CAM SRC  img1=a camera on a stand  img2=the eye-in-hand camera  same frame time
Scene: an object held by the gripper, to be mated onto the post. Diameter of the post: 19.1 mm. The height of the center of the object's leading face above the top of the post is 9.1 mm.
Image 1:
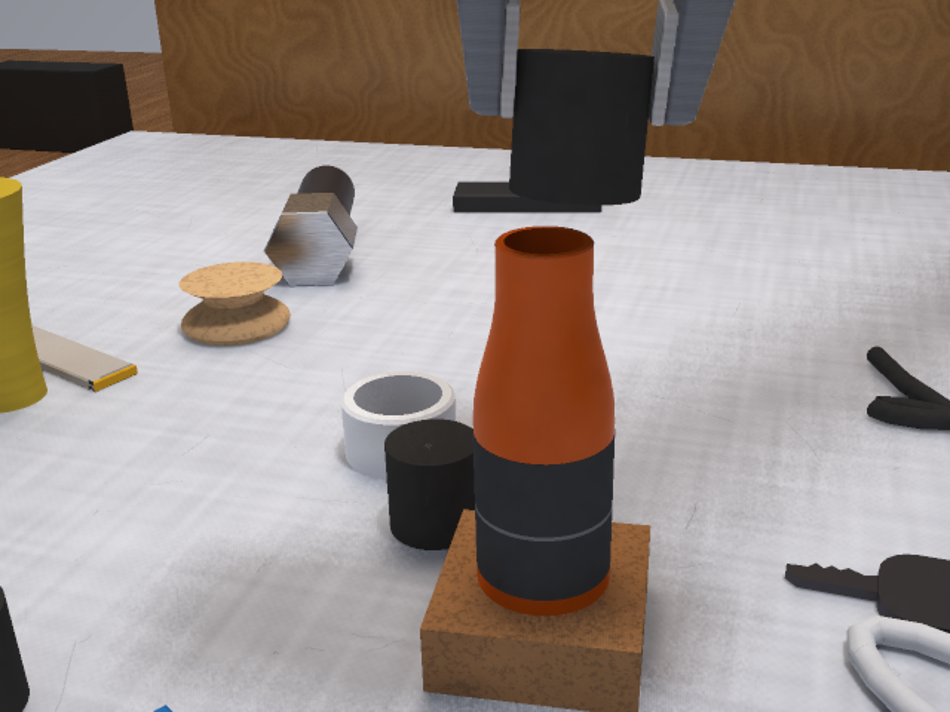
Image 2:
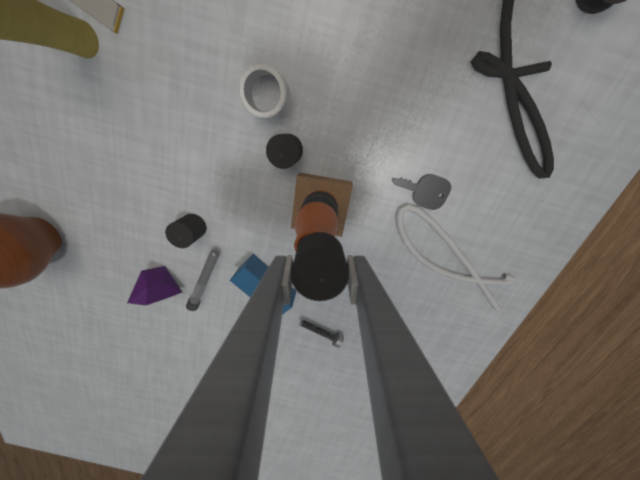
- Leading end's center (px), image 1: [574, 193]
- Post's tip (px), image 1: [544, 240]
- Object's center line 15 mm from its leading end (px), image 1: [580, 112]
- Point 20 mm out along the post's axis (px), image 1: [544, 136]
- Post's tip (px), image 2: [310, 247]
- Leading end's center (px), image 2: [319, 254]
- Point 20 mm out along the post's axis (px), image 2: [306, 264]
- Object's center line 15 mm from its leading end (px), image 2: [319, 265]
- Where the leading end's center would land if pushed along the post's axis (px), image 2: [321, 247]
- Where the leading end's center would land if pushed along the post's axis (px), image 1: [573, 240]

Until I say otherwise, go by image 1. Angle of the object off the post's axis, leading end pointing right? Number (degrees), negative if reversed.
-3.6

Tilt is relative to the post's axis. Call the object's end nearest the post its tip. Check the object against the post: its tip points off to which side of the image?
Left

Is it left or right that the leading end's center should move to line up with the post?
Left

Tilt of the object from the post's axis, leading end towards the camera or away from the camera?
Towards

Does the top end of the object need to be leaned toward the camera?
Yes

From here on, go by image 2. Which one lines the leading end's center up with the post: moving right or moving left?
Left

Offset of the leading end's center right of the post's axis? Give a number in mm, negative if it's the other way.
6
